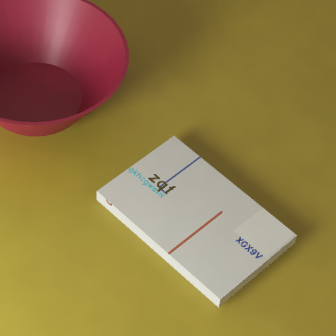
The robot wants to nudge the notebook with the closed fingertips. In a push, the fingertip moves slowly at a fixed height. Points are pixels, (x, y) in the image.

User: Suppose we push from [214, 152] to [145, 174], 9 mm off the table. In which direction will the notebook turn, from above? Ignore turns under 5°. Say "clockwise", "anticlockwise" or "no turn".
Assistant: anticlockwise
